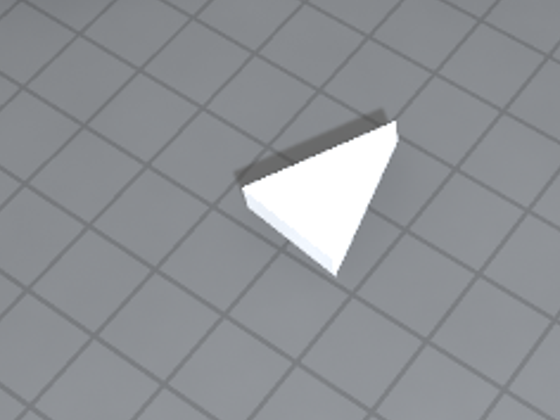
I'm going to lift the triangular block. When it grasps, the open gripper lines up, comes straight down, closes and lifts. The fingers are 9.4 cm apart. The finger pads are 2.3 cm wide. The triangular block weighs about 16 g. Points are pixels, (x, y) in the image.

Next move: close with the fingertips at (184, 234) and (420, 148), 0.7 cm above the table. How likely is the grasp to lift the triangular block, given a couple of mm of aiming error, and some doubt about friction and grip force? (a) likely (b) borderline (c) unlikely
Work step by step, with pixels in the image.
Way in: clear.
The fingers overlap it by 0.6 cm from their tips.
Width at the pads: 5.6 cm
Once gripped, the pads press on it about 10° from head-on.
Weight: about 16 g
Center of mass: (325, 197), 0.8 cm horizontally from the middle of where it's gripped
The pads can hold that.
Answer: a
